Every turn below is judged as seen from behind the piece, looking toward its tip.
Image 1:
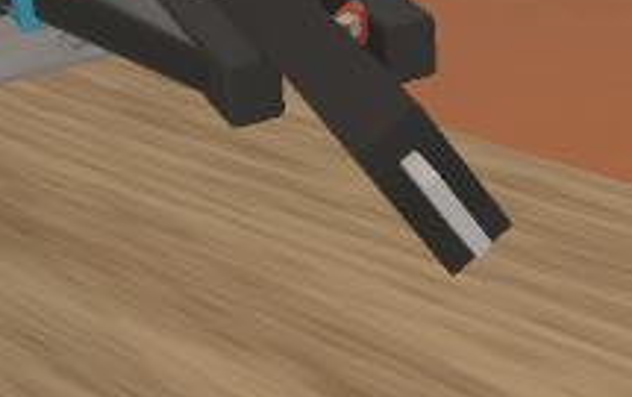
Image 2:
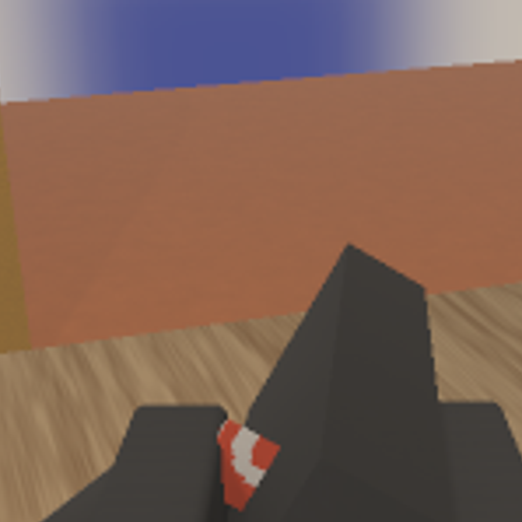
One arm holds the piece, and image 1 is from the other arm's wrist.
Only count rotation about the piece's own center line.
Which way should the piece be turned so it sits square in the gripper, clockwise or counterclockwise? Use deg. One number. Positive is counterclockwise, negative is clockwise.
30
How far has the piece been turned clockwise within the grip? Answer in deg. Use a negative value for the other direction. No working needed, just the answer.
30
